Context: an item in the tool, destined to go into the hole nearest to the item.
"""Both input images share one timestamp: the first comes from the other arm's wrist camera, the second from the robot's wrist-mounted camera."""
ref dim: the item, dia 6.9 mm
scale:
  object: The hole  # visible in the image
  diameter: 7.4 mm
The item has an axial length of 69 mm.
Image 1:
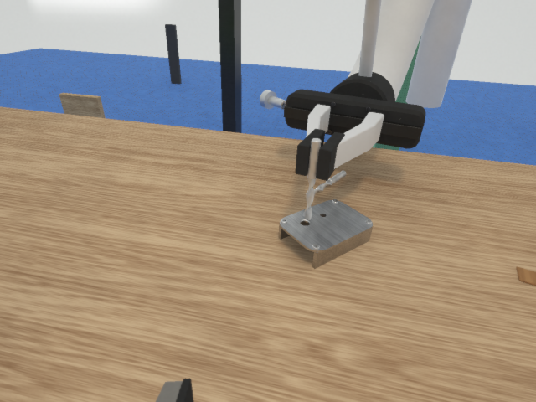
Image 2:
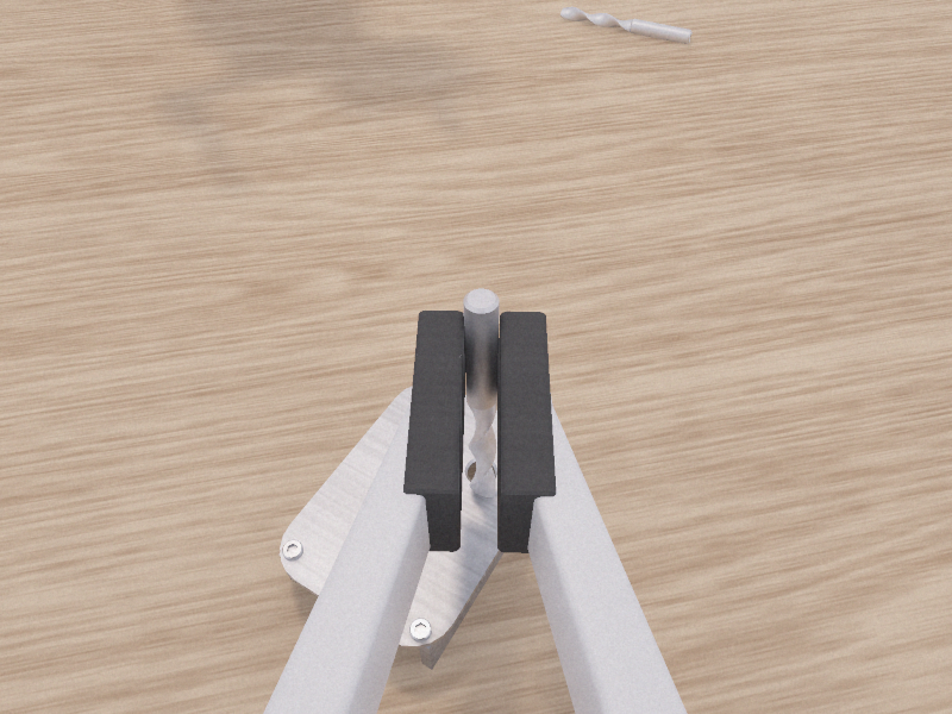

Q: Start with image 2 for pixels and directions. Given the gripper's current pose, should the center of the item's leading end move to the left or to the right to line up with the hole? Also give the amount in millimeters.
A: 0 mm
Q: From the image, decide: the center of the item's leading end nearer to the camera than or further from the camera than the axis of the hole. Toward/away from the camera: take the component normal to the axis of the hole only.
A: Nearer
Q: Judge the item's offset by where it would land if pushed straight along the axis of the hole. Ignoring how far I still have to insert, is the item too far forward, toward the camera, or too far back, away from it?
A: It's too far forward.
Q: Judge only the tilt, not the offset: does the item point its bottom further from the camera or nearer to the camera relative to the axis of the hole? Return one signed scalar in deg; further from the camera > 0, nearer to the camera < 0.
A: -2
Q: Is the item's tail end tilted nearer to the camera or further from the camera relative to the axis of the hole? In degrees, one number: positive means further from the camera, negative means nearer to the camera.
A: 2
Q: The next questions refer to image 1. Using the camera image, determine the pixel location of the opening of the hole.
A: [305, 222]
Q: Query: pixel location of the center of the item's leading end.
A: [307, 218]
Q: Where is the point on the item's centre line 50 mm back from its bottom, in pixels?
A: [313, 163]
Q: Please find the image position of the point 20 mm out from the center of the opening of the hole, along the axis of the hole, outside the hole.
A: [307, 201]
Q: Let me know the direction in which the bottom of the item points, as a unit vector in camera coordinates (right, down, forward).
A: [-0.03, 0.83, 0.56]
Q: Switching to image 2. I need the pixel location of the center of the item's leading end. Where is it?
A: [482, 490]
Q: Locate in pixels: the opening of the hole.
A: [481, 470]
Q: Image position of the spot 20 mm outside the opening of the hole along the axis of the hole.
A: [481, 428]
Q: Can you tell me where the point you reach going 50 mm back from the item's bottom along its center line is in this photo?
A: [481, 363]
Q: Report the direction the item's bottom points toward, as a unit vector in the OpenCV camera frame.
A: [0.01, 0.67, 0.74]
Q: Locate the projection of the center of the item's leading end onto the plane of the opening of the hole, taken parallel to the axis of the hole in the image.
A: [482, 491]
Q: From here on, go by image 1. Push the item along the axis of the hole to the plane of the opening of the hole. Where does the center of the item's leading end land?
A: [307, 218]
